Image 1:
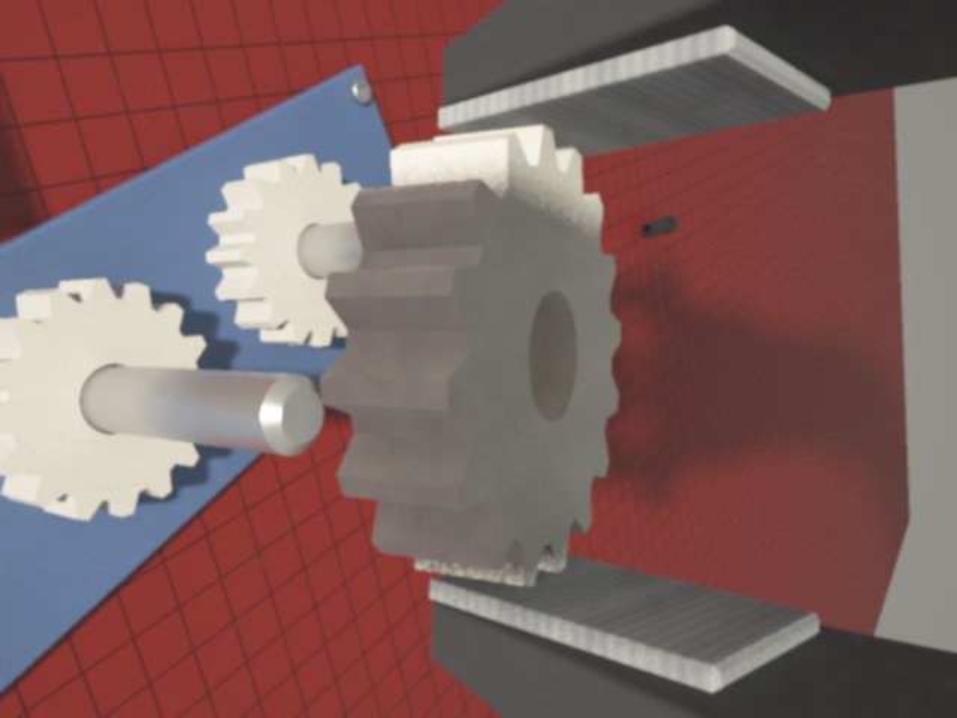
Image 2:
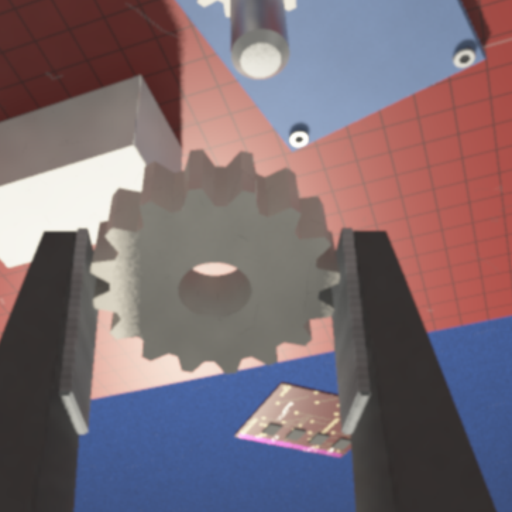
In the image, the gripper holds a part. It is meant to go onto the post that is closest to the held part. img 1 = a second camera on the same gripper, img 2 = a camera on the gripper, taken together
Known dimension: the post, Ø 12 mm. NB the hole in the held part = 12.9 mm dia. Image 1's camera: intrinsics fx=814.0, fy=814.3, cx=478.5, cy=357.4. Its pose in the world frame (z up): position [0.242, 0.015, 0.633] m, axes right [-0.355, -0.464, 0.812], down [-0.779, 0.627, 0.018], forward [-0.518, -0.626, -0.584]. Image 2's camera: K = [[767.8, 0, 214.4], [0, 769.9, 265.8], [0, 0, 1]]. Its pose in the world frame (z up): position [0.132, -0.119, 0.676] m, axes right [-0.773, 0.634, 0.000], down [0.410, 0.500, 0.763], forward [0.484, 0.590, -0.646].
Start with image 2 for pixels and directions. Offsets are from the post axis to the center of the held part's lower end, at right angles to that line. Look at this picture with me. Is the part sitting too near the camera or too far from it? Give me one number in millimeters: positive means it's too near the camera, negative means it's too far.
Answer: -14.1 mm

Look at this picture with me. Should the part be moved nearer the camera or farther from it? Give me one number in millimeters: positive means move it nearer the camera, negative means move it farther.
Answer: +14.1 mm

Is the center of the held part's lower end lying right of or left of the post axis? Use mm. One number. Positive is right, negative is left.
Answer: -10.0

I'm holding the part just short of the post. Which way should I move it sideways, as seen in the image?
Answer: Right.

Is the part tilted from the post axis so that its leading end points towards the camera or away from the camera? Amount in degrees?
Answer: away, 9 degrees
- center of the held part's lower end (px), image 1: (450, 354)
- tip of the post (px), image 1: (302, 415)
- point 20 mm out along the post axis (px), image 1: (407, 424)
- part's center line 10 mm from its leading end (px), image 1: (540, 355)
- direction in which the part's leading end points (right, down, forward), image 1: [-0.89, -0.02, 0.45]
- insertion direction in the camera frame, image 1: [-0.81, -0.02, 0.58]
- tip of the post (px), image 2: (260, 60)
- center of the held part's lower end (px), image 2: (214, 249)
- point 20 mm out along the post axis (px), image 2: (264, 123)
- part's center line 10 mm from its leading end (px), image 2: (214, 285)
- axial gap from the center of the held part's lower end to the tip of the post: 38.2 mm
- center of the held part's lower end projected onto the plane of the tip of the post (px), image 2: (214, 117)
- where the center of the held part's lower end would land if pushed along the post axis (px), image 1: (219, 349)
